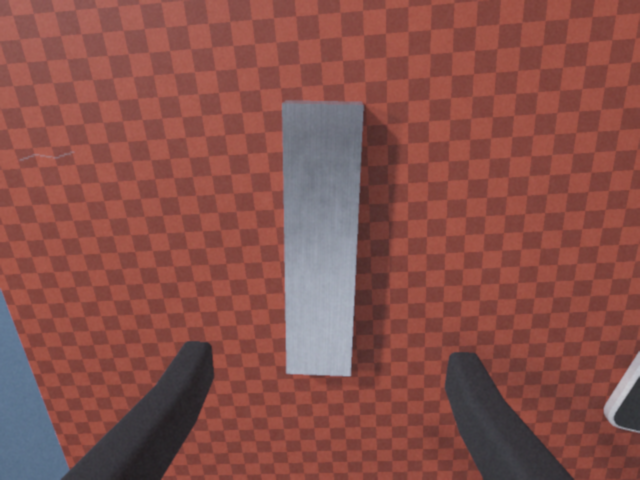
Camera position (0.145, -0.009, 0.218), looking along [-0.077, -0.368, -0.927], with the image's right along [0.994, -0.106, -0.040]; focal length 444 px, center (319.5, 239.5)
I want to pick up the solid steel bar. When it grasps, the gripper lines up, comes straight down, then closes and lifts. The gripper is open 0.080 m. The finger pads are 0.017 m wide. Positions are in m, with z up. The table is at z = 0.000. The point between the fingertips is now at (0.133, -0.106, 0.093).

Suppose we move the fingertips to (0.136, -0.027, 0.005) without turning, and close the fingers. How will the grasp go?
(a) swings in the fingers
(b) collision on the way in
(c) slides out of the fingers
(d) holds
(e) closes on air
a

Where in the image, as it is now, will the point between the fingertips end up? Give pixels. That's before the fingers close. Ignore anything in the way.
(323, 105)

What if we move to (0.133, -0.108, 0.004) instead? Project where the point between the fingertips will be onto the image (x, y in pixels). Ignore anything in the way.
(332, 262)

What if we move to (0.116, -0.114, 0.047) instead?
(294, 319)
